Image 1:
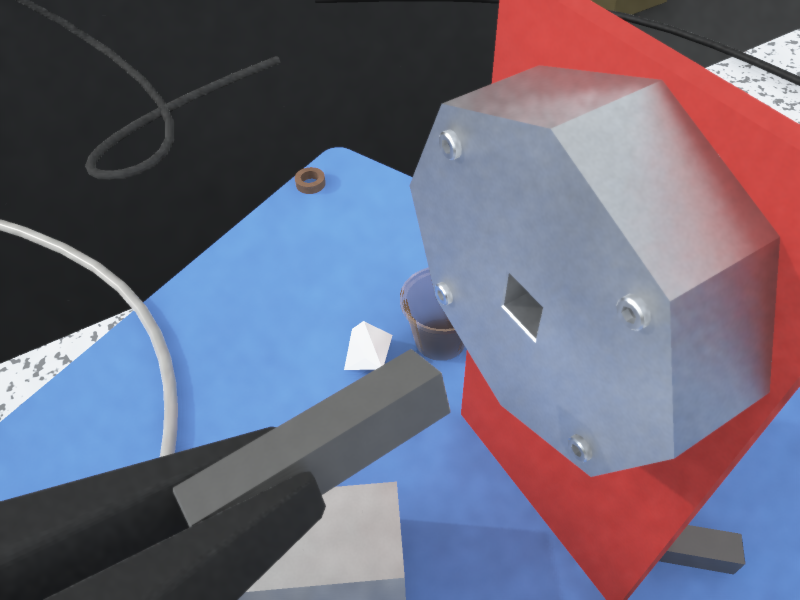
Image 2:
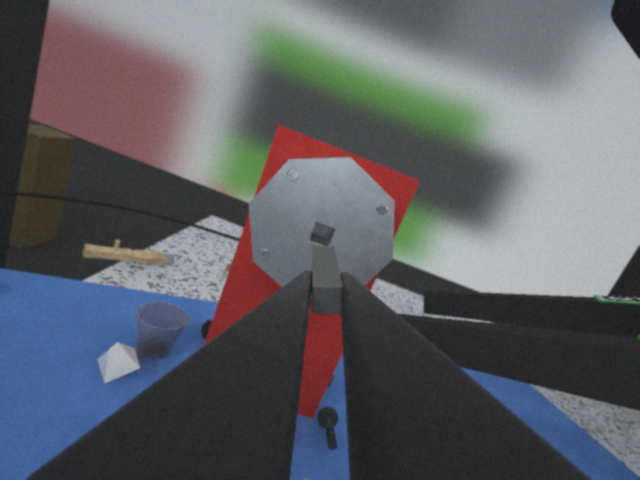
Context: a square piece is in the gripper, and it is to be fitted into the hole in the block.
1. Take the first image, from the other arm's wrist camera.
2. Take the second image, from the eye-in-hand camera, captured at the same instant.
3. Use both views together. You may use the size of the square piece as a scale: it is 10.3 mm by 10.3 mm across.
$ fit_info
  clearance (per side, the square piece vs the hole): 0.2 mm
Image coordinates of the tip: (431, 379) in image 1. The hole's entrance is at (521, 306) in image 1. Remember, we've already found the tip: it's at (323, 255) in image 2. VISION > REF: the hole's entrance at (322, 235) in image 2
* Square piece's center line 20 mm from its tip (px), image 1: (344, 433)
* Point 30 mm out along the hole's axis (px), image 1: (396, 373)
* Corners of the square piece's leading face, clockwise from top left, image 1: (412, 348), (442, 372), (451, 412), (422, 386)
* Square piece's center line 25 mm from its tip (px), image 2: (324, 274)
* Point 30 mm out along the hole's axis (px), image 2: (320, 250)
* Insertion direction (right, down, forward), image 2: [0.03, -0.25, 0.97]
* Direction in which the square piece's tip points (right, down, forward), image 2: [-0.02, -0.26, 0.97]
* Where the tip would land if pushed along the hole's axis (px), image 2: (323, 243)
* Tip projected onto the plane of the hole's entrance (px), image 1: (526, 327)
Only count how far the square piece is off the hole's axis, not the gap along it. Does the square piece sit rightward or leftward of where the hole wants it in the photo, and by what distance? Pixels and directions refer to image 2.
Rightward, 1 mm
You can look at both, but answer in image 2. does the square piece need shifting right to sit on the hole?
no
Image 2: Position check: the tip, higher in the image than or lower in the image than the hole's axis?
Lower
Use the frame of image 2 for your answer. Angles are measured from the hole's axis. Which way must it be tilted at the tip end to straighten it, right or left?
right
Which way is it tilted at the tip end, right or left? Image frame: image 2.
left
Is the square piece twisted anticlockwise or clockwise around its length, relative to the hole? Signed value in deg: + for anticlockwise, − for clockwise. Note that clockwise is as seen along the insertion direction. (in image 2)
19
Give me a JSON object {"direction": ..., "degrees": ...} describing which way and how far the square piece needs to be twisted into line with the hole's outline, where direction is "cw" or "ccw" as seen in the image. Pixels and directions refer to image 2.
{"direction": "cw", "degrees": 19}
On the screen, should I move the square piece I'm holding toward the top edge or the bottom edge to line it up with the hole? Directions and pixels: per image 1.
top
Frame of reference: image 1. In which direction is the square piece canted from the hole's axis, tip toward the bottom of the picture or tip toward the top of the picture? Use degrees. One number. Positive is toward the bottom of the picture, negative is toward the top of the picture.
-2
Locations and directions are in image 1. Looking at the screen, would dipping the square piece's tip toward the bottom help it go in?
Yes
